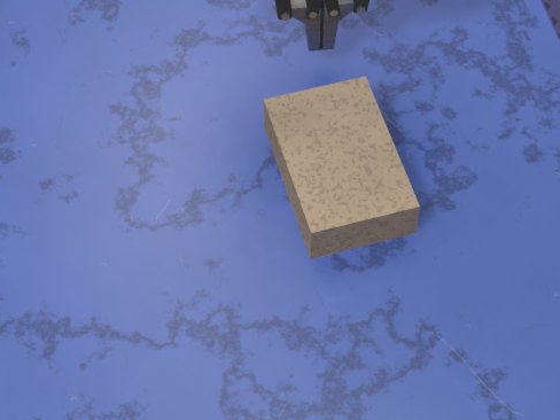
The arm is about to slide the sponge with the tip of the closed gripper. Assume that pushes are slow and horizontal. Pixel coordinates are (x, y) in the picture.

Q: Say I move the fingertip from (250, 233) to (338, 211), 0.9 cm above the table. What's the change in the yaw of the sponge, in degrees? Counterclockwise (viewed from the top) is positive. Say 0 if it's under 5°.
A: 31
